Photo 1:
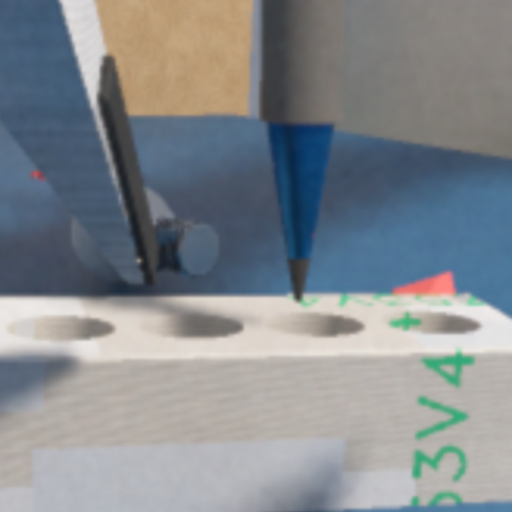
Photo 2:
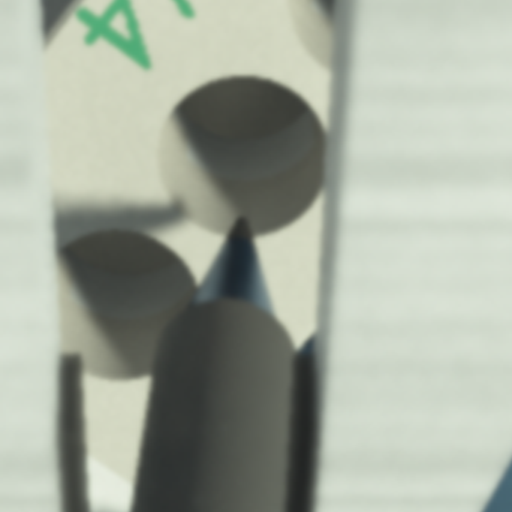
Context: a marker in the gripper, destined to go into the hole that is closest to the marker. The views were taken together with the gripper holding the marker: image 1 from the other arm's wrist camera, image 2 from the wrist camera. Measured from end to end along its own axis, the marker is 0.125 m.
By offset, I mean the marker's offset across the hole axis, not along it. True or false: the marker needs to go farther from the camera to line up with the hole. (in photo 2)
False
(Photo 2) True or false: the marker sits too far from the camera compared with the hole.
True
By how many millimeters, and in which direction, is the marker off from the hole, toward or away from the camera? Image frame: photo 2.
4.6 mm away from the camera
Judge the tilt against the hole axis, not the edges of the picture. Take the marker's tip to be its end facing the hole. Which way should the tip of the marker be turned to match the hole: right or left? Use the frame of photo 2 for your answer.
Left
